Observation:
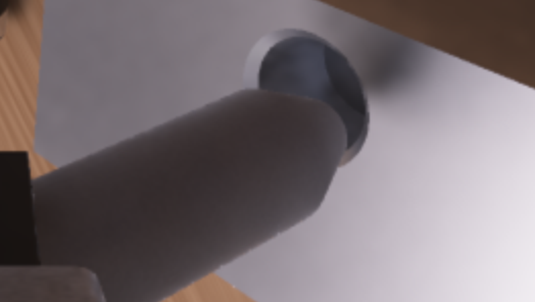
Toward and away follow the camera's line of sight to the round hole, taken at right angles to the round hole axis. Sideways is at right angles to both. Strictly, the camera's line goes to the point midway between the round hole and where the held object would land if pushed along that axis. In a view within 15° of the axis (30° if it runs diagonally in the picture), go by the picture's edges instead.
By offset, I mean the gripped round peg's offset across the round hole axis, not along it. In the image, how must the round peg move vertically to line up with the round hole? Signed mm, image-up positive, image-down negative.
+5.1 mm
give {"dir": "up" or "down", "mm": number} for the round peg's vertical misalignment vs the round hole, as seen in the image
{"dir": "down", "mm": 5.1}
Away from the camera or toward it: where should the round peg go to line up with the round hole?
Away from it
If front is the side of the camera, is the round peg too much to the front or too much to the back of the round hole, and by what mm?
Too much to the front, 9.1 mm.
